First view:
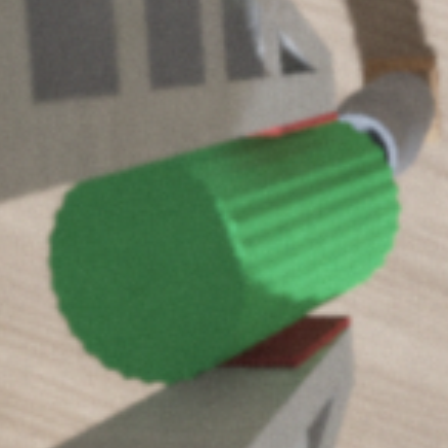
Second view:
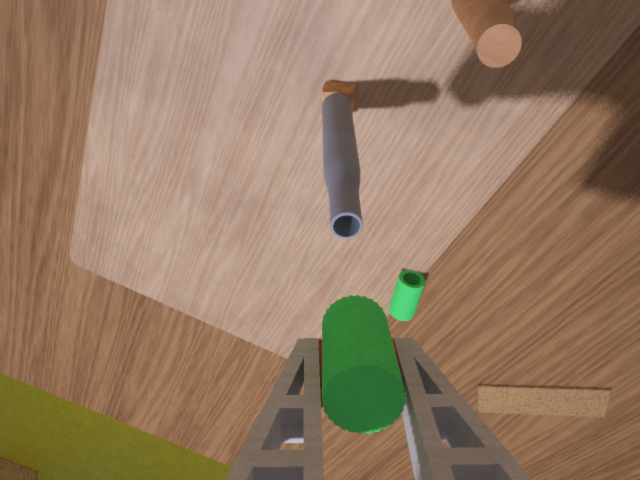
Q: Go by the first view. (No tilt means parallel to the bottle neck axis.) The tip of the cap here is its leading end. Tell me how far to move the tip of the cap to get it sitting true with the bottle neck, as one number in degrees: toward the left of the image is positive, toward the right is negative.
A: 17.5°

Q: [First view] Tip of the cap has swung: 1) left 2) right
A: 2

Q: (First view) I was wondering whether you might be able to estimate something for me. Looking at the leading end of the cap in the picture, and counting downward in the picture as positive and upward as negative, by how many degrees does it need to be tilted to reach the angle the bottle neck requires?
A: +2.2°

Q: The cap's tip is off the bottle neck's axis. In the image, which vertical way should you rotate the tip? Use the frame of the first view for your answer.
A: Down

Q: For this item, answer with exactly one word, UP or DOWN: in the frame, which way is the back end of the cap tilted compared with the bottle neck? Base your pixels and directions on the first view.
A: DOWN
